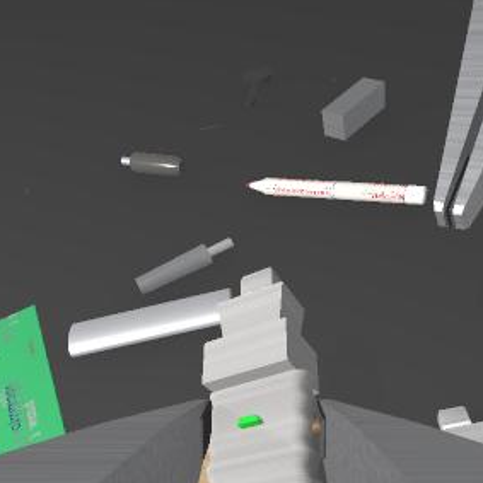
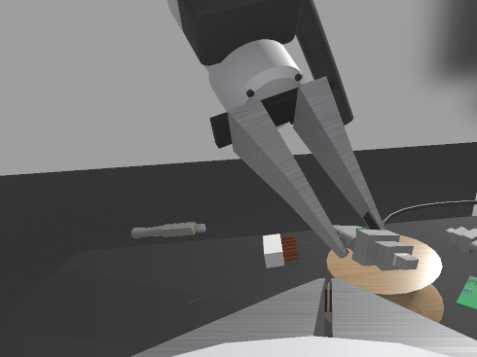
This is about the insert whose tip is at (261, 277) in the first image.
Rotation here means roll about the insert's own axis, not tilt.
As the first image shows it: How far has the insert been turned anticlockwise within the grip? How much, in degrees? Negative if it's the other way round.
28
